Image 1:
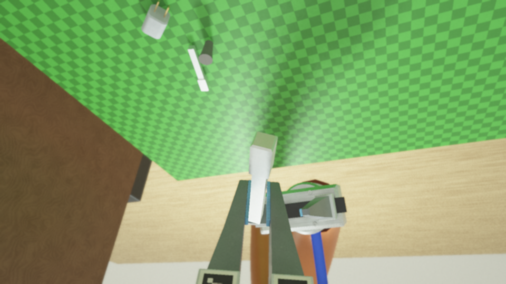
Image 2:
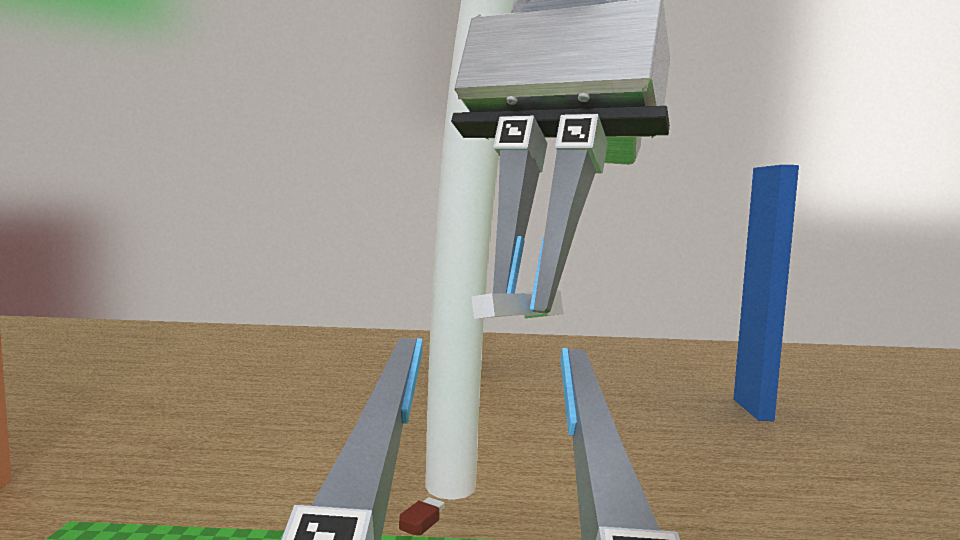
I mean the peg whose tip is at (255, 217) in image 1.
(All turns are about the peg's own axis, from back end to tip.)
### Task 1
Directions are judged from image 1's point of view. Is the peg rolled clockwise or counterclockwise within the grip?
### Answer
Clockwise
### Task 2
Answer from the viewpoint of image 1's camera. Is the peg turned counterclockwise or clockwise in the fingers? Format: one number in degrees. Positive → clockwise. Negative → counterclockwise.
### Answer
13
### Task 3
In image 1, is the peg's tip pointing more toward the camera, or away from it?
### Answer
Away
